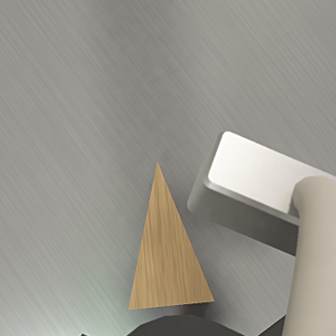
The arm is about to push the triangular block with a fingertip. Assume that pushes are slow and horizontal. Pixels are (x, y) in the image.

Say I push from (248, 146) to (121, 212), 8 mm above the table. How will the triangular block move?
It slides, and turns counterclockwise by about 40° (seen from above).

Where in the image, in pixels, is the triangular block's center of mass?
(166, 255)

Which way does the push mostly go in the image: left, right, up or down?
left
